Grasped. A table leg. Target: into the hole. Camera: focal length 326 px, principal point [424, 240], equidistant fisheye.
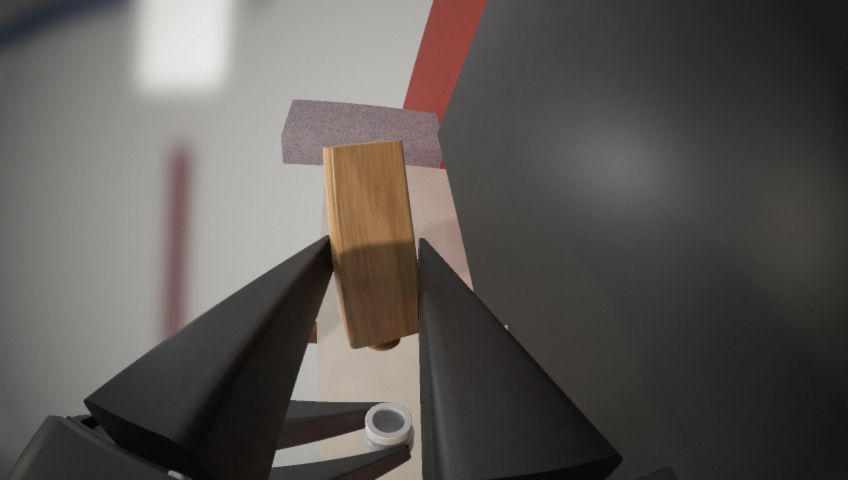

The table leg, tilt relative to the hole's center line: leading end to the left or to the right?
right
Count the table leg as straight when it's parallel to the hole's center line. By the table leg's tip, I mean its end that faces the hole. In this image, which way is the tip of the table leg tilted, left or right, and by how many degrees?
Right, 6 degrees
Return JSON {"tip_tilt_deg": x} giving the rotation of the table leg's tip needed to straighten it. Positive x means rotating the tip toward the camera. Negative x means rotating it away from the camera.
{"tip_tilt_deg": -5}
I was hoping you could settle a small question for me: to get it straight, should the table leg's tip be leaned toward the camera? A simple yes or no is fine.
No
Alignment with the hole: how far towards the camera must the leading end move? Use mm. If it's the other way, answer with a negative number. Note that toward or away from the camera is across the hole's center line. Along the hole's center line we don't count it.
7
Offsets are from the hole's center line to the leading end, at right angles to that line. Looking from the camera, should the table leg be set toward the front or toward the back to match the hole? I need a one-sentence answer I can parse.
It should be set toward the front.
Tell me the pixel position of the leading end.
[383, 340]
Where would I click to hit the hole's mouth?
[388, 419]
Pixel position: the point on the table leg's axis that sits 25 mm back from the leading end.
[375, 290]
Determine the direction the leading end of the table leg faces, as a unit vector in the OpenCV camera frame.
[0.06, 0.94, 0.33]
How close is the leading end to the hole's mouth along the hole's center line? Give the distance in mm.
50 mm
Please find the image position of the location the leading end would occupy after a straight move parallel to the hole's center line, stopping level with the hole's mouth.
[385, 409]
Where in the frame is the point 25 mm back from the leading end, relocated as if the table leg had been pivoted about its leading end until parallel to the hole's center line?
[382, 292]
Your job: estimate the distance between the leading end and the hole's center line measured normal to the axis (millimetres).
7
